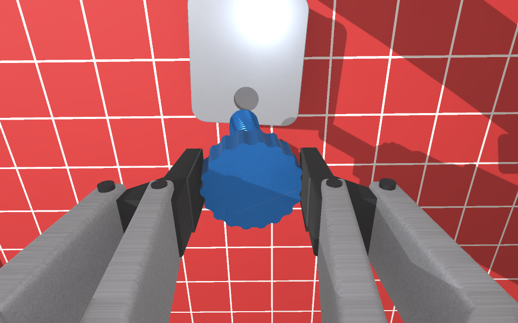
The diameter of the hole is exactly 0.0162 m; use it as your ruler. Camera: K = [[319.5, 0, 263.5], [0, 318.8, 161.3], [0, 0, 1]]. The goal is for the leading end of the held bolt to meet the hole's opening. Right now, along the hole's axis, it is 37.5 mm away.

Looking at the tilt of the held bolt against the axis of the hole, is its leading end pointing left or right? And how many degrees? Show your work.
Leading end at (243, 122)
50 mm back along its center line: (249, 167)
If it were straight, that would be at (236, 159)
The difference has a component of 13.0 px right
At about 2.44 px/mm, that's 13.0 / 2.44 = 5.3 mm
Its back end leans asin(5.3 / 50) = 6° that way, so its leading end points left
Answer: left, 6°
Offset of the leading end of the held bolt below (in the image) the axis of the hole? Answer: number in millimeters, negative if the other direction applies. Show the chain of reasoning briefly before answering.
Leading end at (243, 122), hole at (246, 99)
Gap along the axis ≈ 37.5 mm
Pushed straight in, it lands at (247, 105)
Its miss has a component of 5.8 px down in the image
Scale that way ≈ 1.51 px/mm
Offset = 5.8 / 1.51 = 3.8 mm
Answer: 3.8
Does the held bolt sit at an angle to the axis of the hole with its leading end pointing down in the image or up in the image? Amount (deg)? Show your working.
Leading end at (243, 122)
50 mm back along its center line: (249, 167)
If it were straight, that would be at (236, 159)
The difference has a component of 8.1 px down in the image
At about 2.21 px/mm, that's 8.1 / 2.21 = 3.7 mm
Its back end leans asin(3.7 / 50) = 4° that way, so its leading end points up in the image
Answer: up, 4°
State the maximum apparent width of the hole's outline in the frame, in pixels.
25 px
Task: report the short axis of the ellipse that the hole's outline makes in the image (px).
24 px
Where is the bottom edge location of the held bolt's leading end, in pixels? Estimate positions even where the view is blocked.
(243, 134)
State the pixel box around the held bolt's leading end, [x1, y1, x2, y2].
[230, 109, 256, 134]
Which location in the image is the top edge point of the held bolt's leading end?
(243, 109)
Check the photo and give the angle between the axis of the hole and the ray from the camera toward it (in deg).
14°
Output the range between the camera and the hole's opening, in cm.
21.2 cm
